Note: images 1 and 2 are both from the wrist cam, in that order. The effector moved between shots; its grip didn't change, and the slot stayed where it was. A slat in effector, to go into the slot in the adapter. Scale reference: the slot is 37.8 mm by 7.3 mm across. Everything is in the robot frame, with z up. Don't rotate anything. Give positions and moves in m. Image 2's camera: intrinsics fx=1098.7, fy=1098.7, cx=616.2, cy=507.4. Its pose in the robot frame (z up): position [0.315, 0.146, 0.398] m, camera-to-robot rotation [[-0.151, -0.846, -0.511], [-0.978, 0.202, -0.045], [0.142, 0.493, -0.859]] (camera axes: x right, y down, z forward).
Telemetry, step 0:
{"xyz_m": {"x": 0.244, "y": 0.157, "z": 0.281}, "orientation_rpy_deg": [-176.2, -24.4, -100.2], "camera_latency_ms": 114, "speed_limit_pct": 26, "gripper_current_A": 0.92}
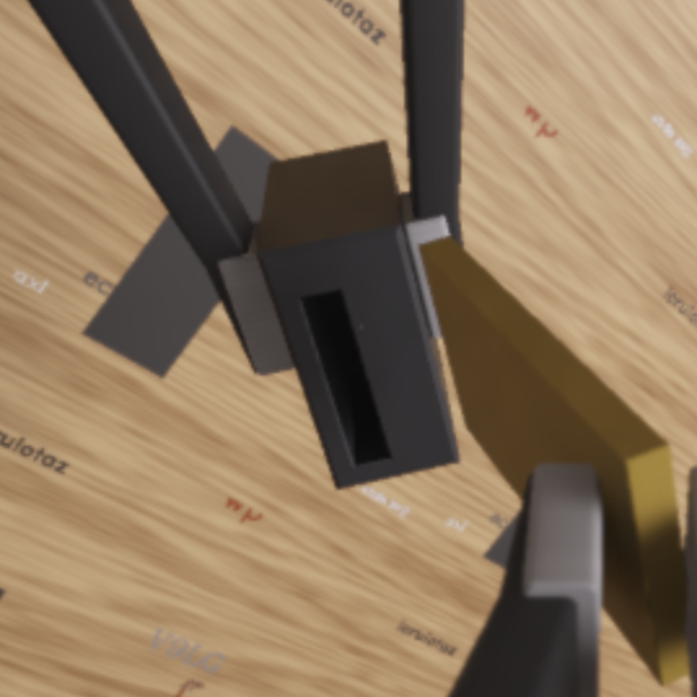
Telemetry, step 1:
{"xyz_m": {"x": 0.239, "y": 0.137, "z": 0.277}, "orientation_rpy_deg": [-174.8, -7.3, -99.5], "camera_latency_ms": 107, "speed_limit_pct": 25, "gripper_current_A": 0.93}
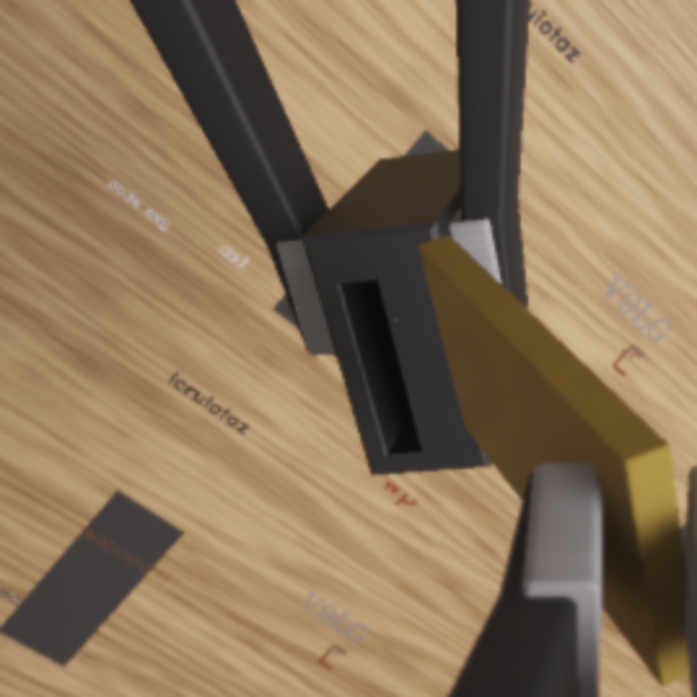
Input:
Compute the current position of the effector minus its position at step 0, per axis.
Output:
{"x": -0.005, "y": -0.020, "z": -0.004}
